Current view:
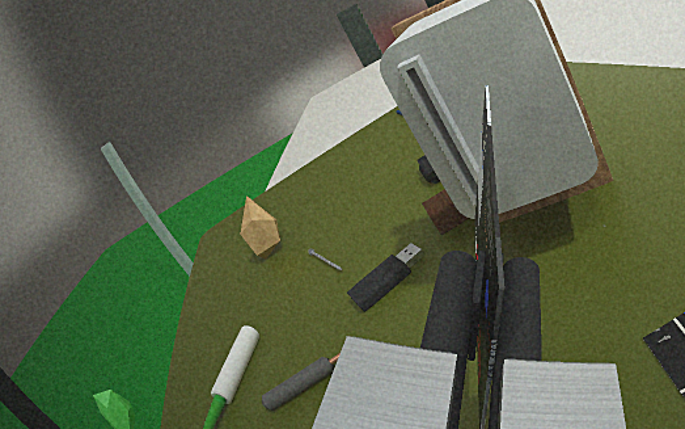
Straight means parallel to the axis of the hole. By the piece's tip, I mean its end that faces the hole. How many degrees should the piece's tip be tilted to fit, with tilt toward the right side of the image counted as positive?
5°
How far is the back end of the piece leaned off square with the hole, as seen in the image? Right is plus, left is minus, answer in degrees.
5°
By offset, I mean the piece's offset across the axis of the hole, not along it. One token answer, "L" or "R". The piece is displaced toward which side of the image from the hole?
R
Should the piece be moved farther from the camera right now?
No
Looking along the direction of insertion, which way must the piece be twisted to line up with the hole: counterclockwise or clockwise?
counterclockwise
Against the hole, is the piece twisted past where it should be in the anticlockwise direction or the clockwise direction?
clockwise
